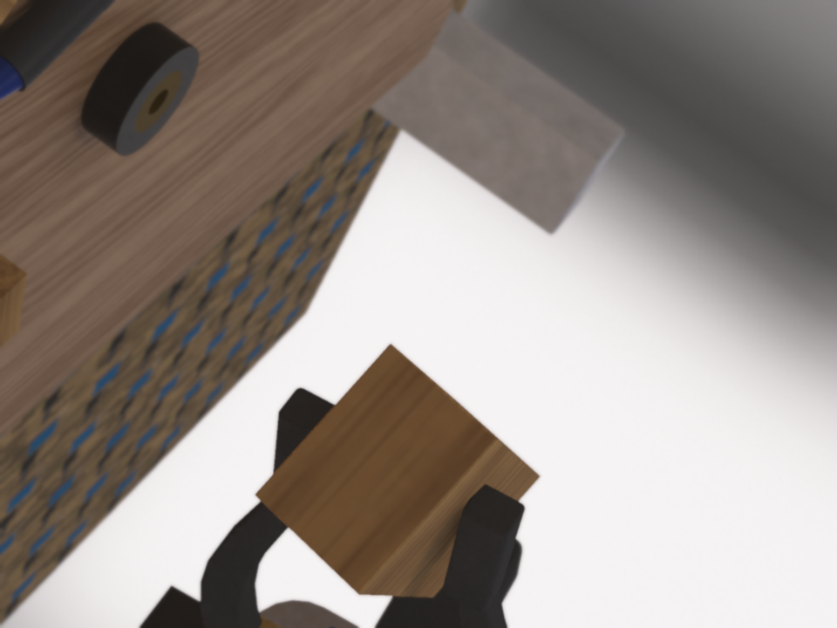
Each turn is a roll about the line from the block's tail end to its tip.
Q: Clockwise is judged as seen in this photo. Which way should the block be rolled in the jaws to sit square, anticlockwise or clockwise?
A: anticlockwise
